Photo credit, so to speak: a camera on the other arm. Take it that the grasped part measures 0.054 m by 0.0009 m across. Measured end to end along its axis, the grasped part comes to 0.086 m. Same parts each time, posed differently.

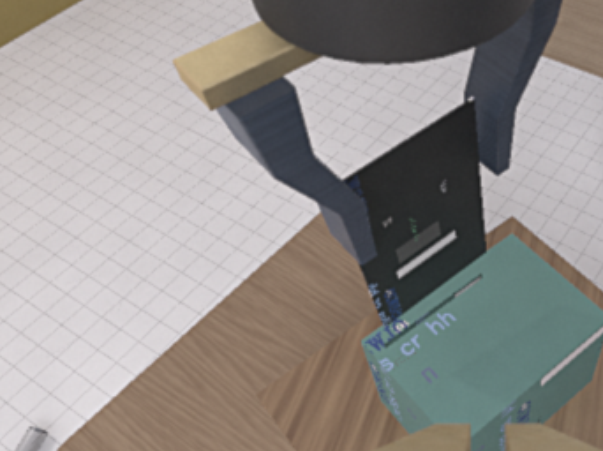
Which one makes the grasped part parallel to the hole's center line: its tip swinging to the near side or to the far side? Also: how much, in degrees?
3° to the near side
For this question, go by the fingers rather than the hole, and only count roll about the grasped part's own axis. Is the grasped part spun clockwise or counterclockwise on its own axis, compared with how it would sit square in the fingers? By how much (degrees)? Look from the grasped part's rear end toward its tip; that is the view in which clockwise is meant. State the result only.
1° clockwise
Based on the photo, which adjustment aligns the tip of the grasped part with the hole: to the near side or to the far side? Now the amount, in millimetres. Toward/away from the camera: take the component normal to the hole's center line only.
3.0 mm to the far side
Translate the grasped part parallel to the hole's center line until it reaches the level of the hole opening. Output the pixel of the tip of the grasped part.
(440, 314)

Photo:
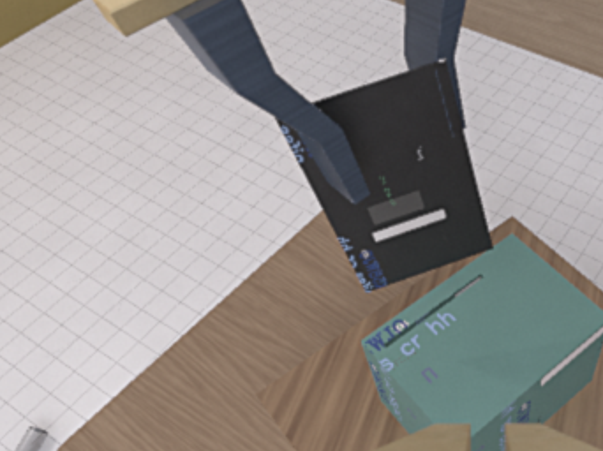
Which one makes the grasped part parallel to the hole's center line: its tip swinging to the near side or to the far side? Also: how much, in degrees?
7° to the far side
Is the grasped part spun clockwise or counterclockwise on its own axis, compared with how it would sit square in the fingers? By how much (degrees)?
24° clockwise
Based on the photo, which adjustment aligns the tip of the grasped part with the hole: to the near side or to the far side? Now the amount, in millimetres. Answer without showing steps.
0.6 mm to the far side
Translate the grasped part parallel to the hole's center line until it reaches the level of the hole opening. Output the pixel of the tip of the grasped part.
(435, 310)

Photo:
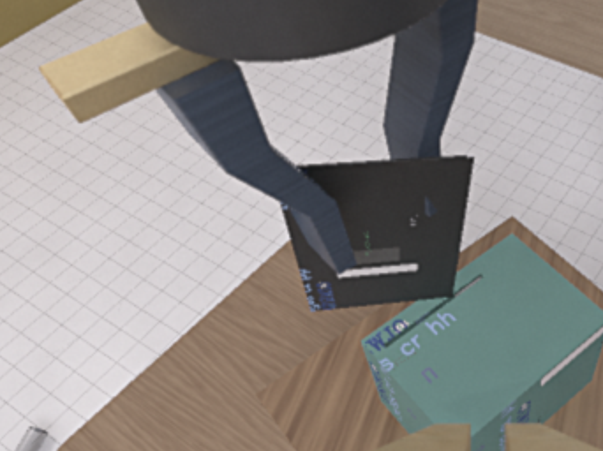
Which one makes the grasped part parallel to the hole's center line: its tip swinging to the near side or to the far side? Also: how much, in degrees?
7° to the near side
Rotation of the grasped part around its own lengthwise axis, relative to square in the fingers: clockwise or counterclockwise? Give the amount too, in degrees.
32° clockwise
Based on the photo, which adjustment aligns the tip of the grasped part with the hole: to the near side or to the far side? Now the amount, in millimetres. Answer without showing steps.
13.0 mm to the far side
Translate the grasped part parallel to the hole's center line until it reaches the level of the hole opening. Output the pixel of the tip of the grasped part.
(393, 343)

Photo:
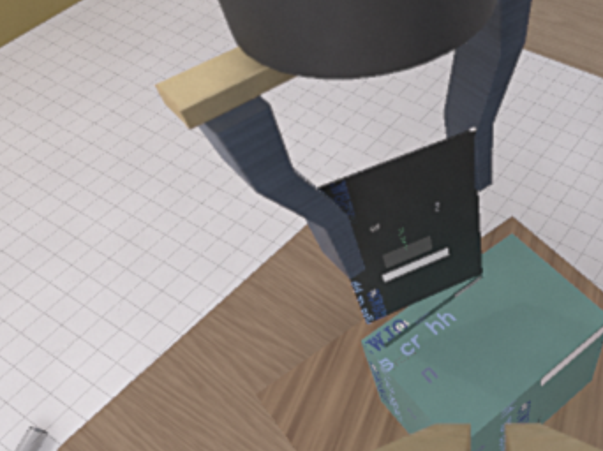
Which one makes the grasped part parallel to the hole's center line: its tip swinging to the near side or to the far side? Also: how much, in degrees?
2° to the near side
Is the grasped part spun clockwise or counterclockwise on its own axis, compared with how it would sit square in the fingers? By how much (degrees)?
15° clockwise
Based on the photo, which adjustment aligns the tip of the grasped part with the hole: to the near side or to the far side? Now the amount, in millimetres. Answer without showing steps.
1.1 mm to the far side
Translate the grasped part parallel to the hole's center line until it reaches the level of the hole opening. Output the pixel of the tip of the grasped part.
(427, 312)
